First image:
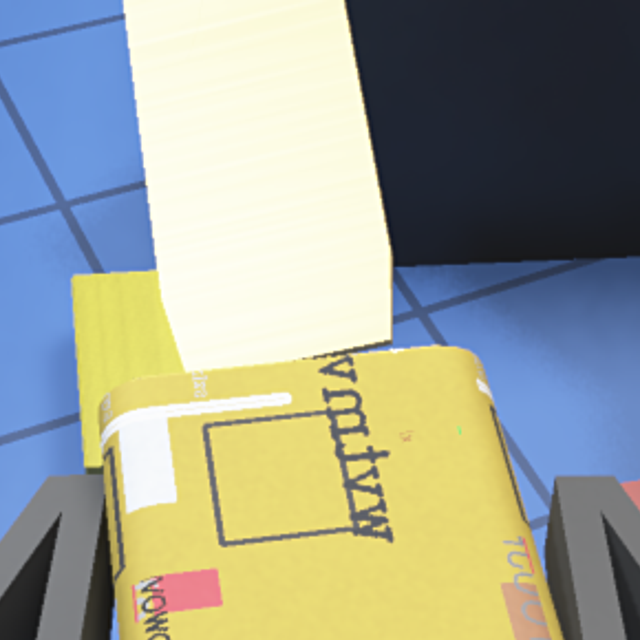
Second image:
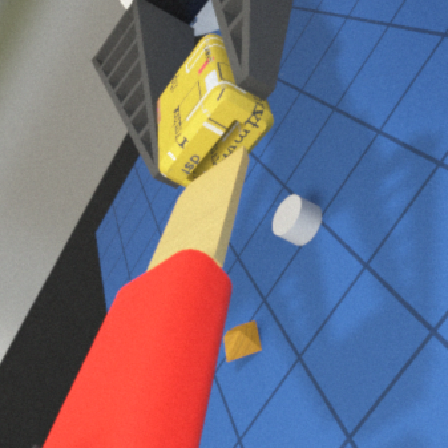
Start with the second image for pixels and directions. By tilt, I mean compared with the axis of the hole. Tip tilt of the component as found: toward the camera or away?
As found, the tip is tilted 11° away from the camera.

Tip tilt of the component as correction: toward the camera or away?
As correction, the tip should be tilted 11° toward the camera.

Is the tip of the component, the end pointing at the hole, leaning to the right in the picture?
Yes

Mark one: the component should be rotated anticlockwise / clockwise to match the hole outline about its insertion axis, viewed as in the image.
anticlockwise

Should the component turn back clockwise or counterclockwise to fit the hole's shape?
counterclockwise

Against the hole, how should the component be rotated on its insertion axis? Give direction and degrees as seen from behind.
Anticlockwise 14°
